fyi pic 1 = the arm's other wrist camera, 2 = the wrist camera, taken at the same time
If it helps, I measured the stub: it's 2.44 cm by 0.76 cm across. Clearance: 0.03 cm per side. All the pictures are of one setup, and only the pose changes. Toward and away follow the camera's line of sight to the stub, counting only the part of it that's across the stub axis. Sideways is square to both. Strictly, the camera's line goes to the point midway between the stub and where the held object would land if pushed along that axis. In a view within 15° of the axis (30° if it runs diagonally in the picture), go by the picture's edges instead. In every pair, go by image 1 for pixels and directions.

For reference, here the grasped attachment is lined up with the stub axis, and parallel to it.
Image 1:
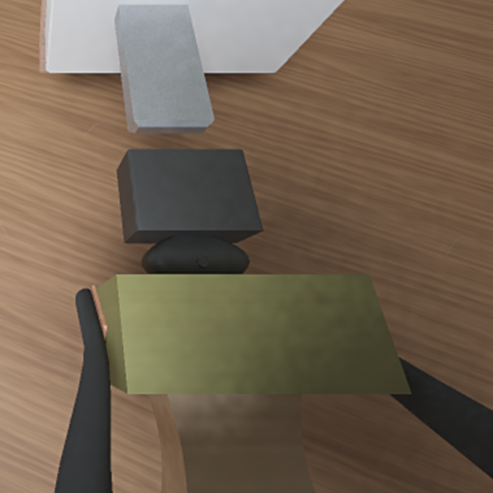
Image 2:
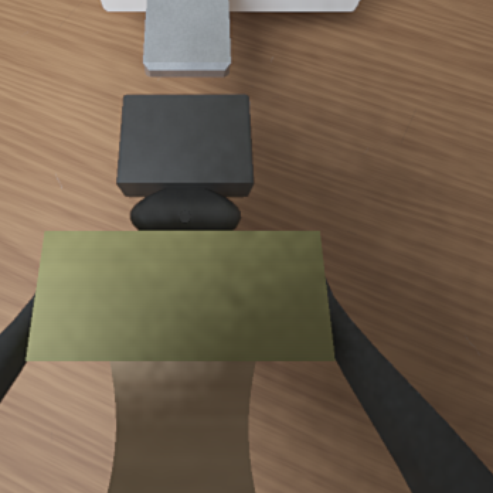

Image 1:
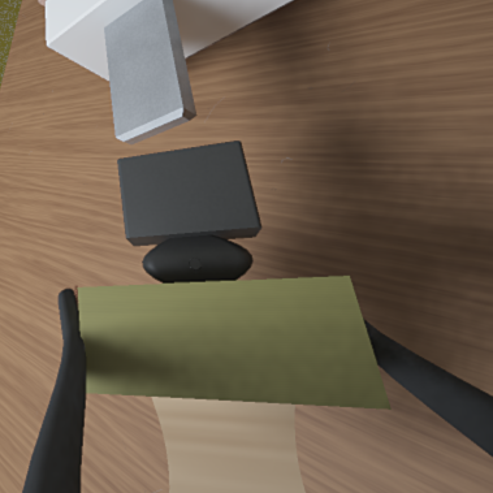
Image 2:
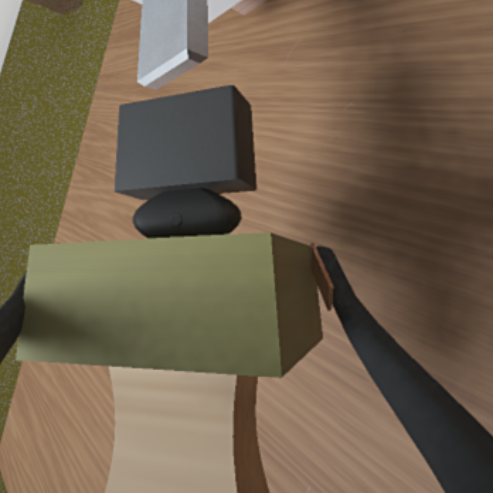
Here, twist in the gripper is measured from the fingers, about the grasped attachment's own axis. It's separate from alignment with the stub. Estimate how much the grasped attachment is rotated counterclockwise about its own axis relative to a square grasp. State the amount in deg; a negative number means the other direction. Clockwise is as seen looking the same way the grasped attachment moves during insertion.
23

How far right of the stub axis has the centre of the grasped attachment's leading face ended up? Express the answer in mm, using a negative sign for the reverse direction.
5

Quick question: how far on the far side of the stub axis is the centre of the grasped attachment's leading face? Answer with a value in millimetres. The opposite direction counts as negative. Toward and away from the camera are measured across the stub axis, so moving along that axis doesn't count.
-1

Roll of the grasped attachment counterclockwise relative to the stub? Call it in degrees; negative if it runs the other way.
-28
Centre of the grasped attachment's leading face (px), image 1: (177, 158)
